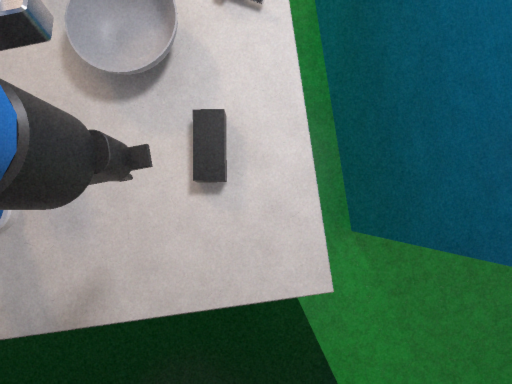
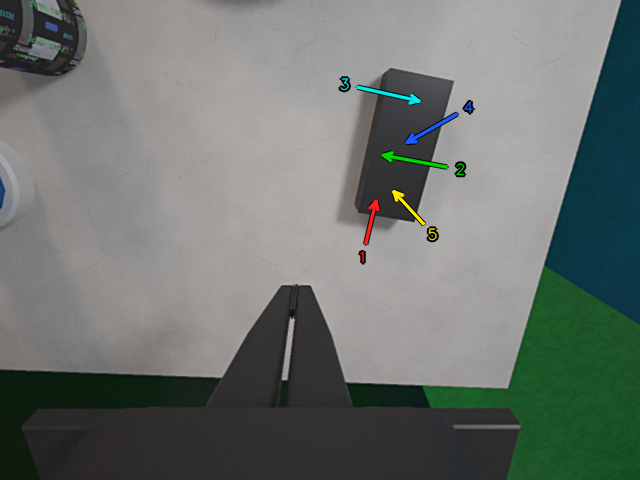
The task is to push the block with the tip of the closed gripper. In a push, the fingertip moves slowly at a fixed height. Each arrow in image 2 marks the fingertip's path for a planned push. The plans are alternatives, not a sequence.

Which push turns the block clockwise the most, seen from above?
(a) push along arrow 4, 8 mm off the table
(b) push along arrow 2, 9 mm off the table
(b)

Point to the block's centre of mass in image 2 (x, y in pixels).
[398, 149]
